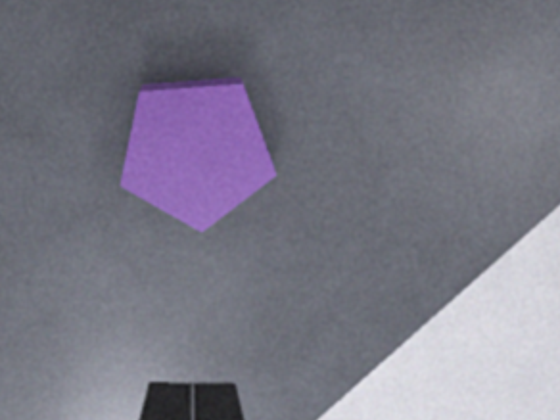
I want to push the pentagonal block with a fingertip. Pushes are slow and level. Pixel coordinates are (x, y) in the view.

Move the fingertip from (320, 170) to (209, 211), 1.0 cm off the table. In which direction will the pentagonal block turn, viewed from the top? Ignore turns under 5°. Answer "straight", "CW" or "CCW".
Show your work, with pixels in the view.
In the view, it goes mostly left.
The center of mass is at (196, 151).
The push's line passes below the center of mass.
Pushing left, below the center of mass, turns it clockwise.
Answer: CW
